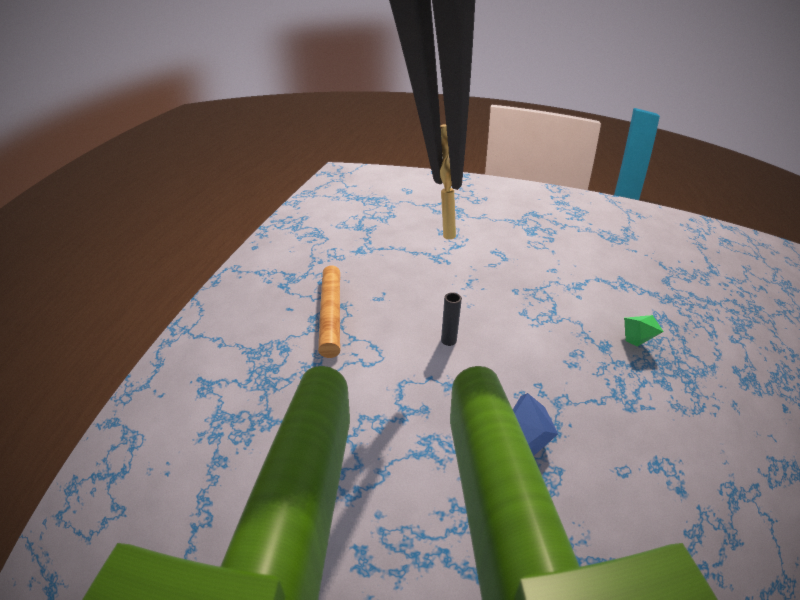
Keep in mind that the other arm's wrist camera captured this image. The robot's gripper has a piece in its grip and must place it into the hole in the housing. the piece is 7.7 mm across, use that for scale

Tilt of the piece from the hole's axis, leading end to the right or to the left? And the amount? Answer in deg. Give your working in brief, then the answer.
Leading end at [449, 237]
50 mm back along its center line: [445, 155]
If it were straight, that would be at [454, 158]
The difference has a component of 9.0 px to the left
At about 1.85 px/mm, that's 9.0 / 1.85 = 4.9 mm
Its rear end leans asin(4.9 / 50) = 6° that way, so its leading end points to the right
Answer: Right, 6°
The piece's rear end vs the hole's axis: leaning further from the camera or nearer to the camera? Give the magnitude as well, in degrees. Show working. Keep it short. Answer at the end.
If it were straight, the piece would be seen about 59° from end-on
It's seen about 65° from end-on
Its rear end leans 65 - 59 = 6° further from the camera, so its leading end points nearer to the camera
Answer: Further, 6°
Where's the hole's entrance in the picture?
[453, 297]
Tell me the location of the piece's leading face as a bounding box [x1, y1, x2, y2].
[444, 235, 454, 239]
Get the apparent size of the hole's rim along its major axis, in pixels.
13 px
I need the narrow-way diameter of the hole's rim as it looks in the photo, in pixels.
8 px
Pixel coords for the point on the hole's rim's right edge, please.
[459, 298]
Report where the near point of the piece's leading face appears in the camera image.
[449, 239]
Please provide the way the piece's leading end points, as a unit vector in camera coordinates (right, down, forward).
[0.09, 0.83, 0.55]
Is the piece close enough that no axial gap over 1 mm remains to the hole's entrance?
No
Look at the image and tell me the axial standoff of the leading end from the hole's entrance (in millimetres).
43.3 mm
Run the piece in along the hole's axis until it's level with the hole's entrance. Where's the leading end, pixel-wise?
[445, 294]
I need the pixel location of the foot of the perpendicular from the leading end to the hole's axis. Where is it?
[458, 240]
